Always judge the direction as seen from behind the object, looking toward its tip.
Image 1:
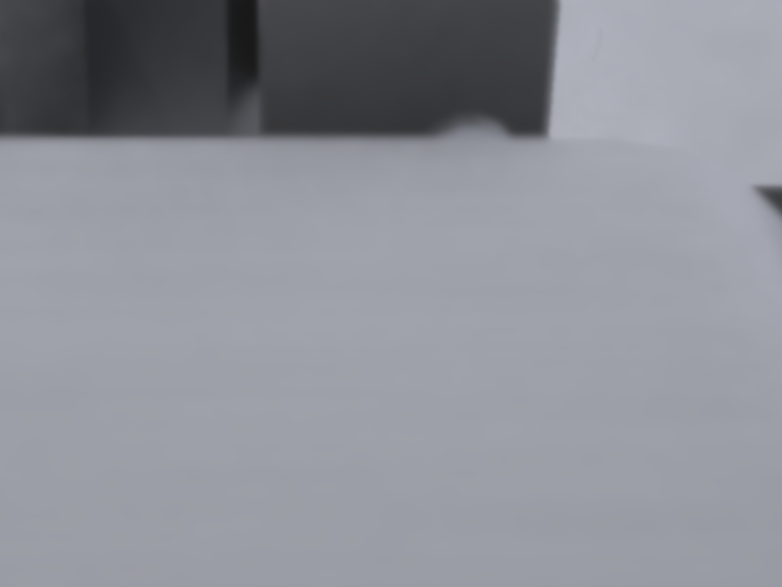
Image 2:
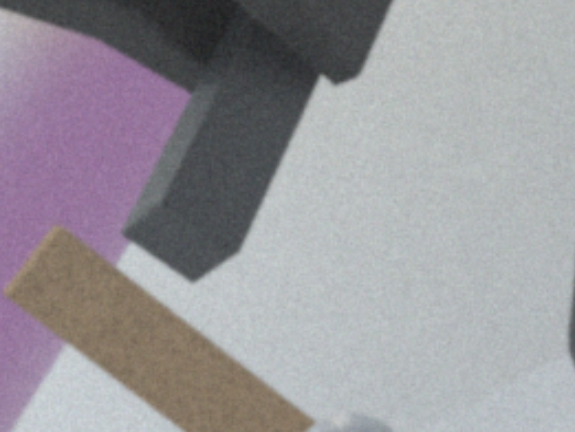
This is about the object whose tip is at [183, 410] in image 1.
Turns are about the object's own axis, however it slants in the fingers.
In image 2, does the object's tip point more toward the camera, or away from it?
Toward
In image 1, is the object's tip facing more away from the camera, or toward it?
Away
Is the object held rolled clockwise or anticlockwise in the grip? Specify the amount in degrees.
13° clockwise
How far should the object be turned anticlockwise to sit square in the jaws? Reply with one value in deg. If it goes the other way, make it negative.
13
